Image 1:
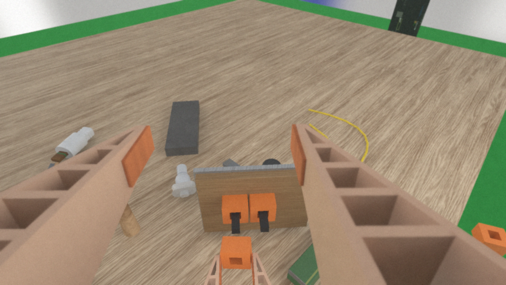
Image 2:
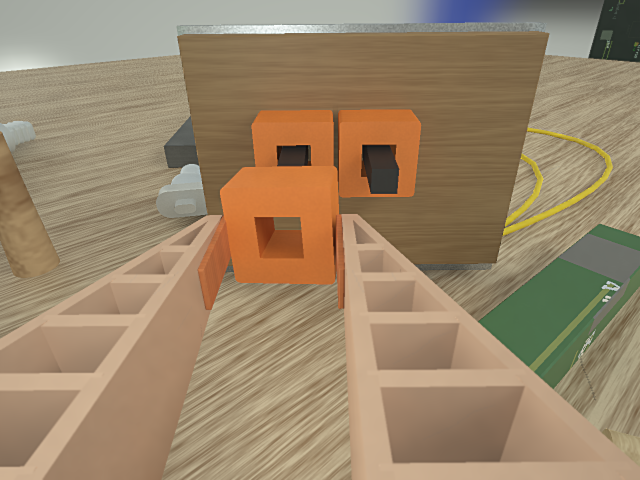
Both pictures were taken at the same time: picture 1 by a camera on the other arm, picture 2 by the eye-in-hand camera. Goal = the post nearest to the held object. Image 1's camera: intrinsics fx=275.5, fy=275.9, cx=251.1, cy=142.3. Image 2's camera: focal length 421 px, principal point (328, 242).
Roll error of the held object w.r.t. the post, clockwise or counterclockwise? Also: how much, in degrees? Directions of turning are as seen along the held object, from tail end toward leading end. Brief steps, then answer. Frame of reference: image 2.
Across its leading end, its midline runs from (246, 211) to (339, 211)
Matched to the post, that would run from (246, 209) to (339, 213)
So it's rolled about 3° counterclockwise
=> Counterclockwise, 3°
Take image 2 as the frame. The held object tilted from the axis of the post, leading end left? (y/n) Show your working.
Leading end at (292, 211)
10 mm back along its center line: (285, 226)
If it were straight, that would be at (289, 228)
The difference has a component of 4.7 px left
At about 3.66 px/mm, that's 4.7 / 3.66 = 1.3 mm
Its tail end leans asin(1.3 / 10) = 7° that way, so its leading end points right
=> No
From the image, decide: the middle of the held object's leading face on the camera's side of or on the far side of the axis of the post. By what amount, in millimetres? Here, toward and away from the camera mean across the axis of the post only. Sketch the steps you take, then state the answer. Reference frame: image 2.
Image 2: leading end at (292, 211), post at (290, 182)
Image 1: leading end at (237, 244), post at (235, 231)
Let g be the gap along the axis, d the offset away from image 2's camera, and s the offset to the right in image 2
s ≈ 2.2 mm
In image 2 it looks 8.3 mm out along the axis: 0.39 g + 0.92 d - 0.02 s = 8.3
In image 1 it looks 12.5 mm out along the axis: 0.84 g + 0.53 d + 0.1 s = 12.5
Solving: g = 12.1 mm, d = 3.9 mm
=> Far side, 3.9 mm
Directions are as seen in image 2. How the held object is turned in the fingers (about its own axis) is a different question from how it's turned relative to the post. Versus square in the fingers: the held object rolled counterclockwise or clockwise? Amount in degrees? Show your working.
Across its leading end, its midline runs from (246, 211) to (339, 211)
Square in the fingers, that would run from (246, 210) to (339, 213)
So it's rolled about 3° counterclockwise
=> Counterclockwise, 3°
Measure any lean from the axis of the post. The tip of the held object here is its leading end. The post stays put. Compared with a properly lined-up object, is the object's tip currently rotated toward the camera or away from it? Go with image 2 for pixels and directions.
The tip is rotated 2° away from the camera.
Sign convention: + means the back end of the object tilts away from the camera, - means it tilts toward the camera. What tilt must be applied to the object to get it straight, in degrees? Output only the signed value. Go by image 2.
+2
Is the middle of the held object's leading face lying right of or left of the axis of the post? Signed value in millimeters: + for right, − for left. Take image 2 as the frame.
2.2
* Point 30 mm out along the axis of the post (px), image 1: (236, 259)
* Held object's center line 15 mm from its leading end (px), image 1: (236, 258)
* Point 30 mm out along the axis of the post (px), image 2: (281, 227)
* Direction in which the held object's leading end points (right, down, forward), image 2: [0.11, -0.46, 0.88]
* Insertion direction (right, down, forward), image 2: [-0.01, -0.51, 0.86]
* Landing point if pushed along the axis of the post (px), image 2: (295, 195)
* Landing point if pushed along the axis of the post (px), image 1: (237, 233)
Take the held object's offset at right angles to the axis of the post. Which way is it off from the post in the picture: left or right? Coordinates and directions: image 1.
Right
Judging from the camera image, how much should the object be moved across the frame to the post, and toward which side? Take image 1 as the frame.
1.3 mm toward the left
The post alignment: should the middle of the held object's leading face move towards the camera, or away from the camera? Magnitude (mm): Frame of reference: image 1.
Towards, 4.3 mm
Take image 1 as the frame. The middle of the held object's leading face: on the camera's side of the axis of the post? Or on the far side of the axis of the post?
Far side
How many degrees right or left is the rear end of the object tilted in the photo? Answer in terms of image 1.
7° left.
